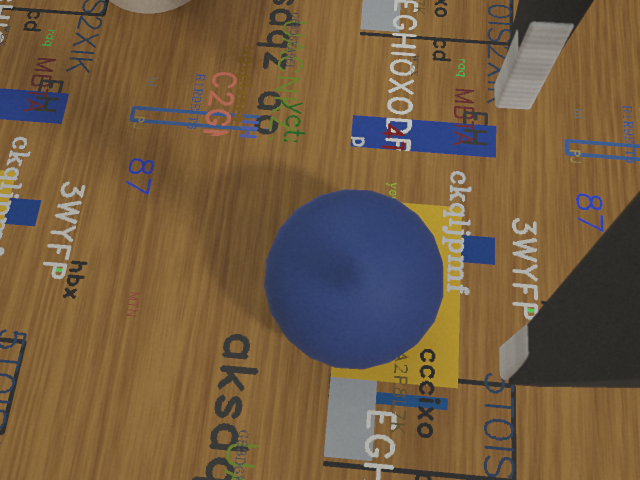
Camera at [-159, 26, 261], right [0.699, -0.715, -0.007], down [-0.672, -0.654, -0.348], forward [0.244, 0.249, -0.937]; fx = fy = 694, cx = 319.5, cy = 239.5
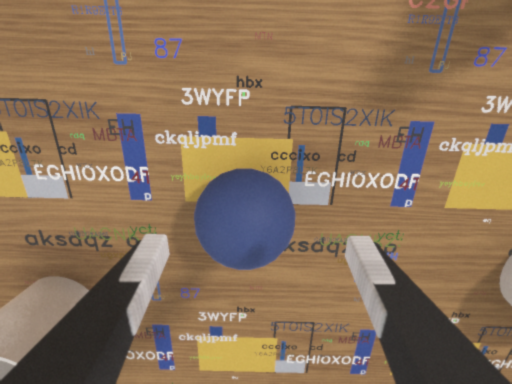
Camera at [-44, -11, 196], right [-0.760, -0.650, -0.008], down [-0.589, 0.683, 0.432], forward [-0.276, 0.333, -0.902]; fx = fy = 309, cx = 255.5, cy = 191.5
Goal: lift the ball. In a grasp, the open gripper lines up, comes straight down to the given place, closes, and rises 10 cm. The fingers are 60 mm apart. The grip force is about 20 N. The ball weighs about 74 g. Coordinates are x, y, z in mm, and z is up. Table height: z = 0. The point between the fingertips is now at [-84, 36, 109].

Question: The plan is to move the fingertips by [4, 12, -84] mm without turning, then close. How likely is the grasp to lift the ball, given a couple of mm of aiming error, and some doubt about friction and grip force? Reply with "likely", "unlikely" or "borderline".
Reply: unlikely
